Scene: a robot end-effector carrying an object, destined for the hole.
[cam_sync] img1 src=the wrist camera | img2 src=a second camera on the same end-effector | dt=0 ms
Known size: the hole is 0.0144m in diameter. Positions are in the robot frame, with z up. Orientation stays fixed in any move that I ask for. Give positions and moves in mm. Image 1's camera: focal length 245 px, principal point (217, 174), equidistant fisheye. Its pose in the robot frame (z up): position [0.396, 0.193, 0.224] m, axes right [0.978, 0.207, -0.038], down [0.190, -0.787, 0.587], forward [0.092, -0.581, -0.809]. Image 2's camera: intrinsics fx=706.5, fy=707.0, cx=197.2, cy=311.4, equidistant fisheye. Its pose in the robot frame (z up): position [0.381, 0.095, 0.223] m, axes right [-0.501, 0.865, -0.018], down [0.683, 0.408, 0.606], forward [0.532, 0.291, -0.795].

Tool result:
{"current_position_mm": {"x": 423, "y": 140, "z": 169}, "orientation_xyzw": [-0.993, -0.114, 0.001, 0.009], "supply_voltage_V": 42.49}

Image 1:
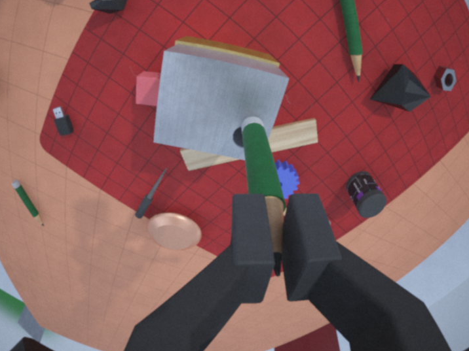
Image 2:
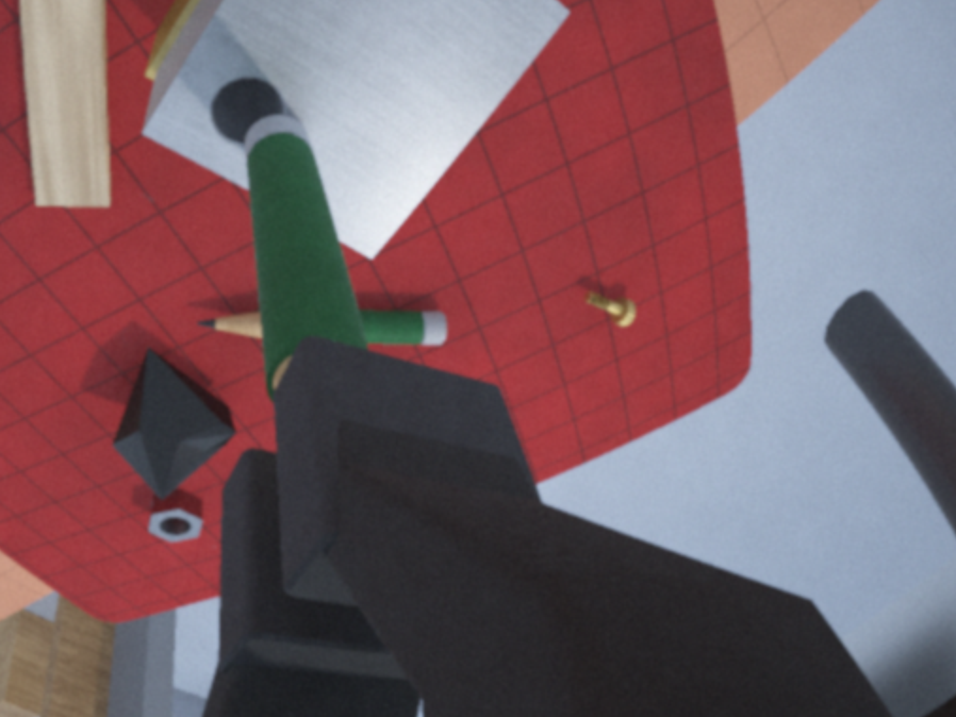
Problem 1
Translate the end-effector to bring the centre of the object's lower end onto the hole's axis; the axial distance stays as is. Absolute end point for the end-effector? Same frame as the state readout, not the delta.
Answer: {"x": 420, "y": 131, "z": 169}
